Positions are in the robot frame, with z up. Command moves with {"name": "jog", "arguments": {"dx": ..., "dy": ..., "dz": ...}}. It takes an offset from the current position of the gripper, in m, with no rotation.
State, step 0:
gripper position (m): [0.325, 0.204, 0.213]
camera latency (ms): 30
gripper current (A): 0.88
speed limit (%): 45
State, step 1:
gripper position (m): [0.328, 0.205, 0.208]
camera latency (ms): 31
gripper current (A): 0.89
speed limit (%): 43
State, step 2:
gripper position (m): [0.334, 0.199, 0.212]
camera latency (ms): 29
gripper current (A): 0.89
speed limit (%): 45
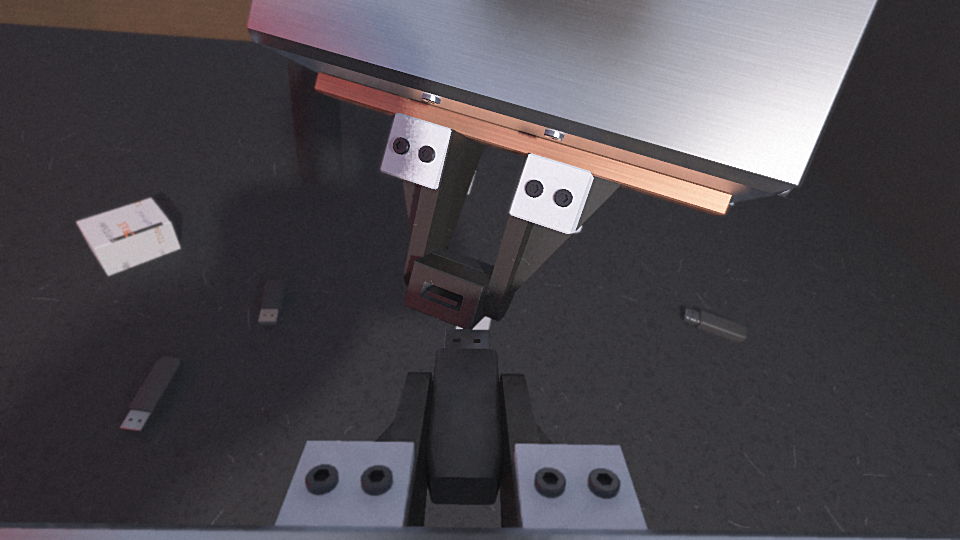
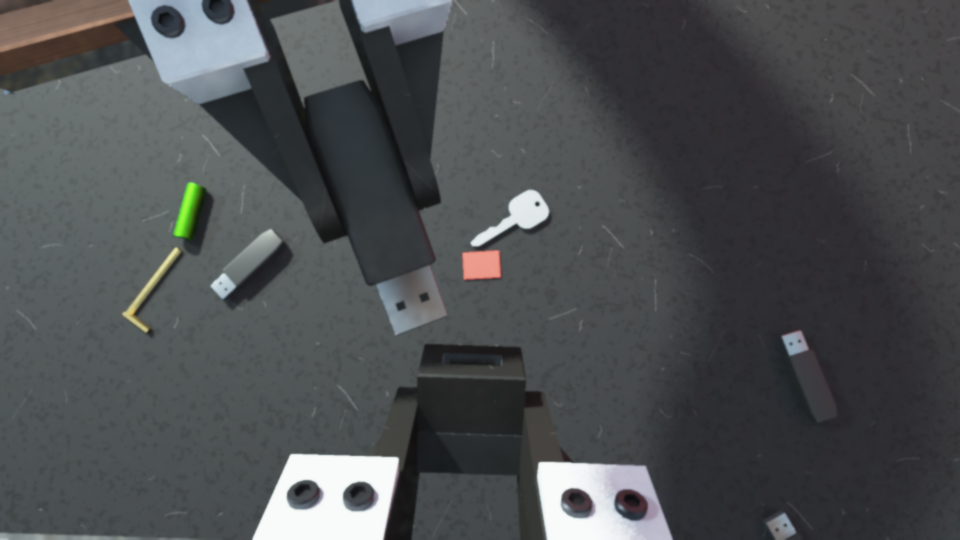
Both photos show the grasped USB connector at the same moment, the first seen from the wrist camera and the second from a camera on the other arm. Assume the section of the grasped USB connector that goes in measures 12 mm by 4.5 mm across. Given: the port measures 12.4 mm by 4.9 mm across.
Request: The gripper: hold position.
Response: {"name": "jog", "arguments": {"dx": 0.000, "dy": 0.000, "dz": 0.000}}
